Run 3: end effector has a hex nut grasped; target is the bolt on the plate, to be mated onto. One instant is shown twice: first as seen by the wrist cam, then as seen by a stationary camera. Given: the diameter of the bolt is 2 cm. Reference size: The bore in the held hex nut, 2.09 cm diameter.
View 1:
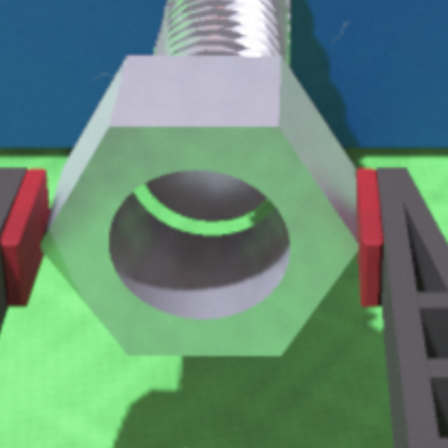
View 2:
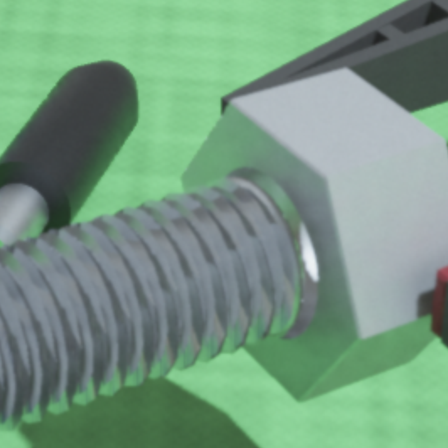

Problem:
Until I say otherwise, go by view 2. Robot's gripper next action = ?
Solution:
It's lined up and straight, so guide it straight on.
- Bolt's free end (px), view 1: (209, 162)
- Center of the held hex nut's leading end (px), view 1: (209, 166)
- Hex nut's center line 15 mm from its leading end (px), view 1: (200, 236)
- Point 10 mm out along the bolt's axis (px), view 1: (204, 207)
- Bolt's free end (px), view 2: (258, 254)
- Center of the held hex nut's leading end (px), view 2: (263, 253)
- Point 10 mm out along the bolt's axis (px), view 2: (326, 232)
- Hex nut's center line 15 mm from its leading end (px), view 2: (365, 220)
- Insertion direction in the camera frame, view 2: [-0.87, 0.23, -0.45]
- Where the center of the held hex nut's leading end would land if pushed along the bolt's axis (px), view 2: (258, 255)
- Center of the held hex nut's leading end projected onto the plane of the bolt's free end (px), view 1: (209, 163)
